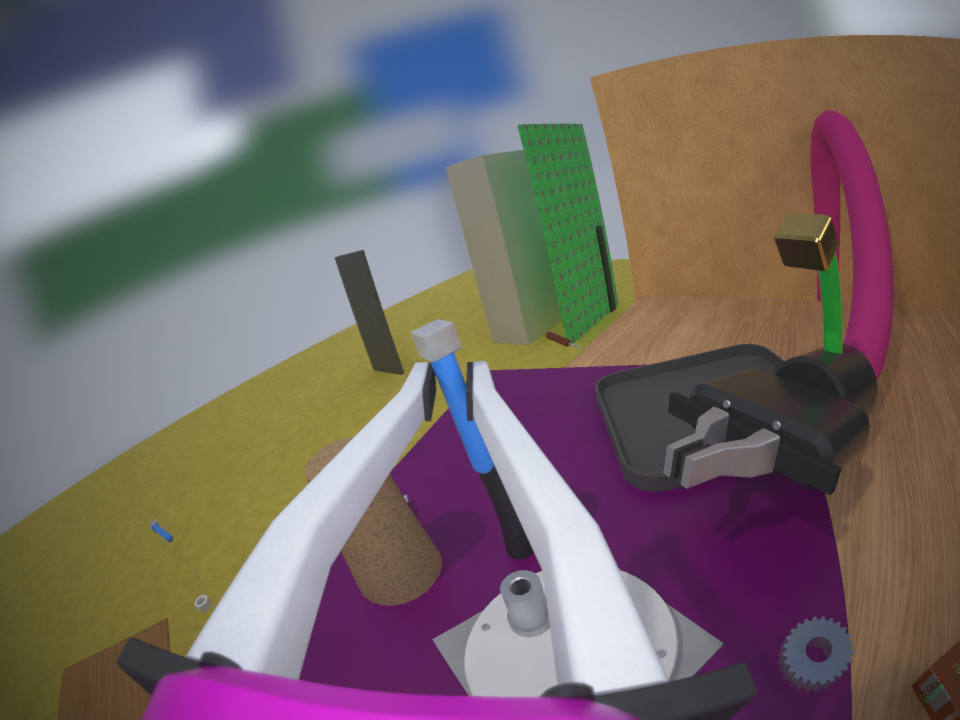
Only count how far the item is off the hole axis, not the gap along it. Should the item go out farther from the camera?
Yes
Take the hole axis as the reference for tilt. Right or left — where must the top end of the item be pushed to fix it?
It must be pushed to the right.
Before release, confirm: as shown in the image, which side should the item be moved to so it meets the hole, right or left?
Left
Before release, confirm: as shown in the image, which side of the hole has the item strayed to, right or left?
Right
